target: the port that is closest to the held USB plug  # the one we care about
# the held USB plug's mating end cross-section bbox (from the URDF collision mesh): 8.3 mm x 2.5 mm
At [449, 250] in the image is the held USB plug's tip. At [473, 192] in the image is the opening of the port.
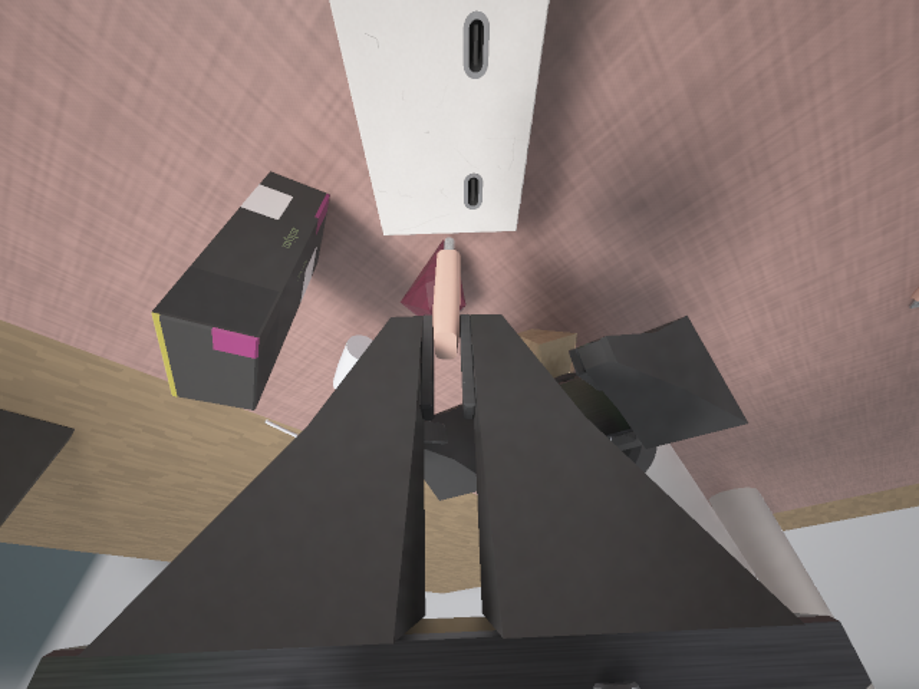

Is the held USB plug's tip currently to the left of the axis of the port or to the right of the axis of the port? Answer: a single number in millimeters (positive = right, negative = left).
-7

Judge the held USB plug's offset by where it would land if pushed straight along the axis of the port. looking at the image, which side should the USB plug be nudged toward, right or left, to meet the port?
right

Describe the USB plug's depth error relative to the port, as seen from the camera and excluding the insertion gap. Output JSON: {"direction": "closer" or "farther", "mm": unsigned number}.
{"direction": "farther", "mm": 5}

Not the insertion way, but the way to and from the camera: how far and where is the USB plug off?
5 mm too far from the camera
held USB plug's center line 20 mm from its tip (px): [447, 303]

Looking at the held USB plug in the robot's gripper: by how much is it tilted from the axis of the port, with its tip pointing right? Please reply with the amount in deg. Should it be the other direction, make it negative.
+2

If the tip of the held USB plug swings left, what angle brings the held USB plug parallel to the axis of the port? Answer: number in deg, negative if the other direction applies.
+2
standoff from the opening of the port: 19 mm
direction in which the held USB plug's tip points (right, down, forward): [0.01, -0.79, 0.62]

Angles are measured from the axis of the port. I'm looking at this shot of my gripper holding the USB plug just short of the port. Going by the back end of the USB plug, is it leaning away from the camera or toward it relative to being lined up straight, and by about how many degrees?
Toward the camera, 3°
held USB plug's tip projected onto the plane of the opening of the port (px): [448, 208]
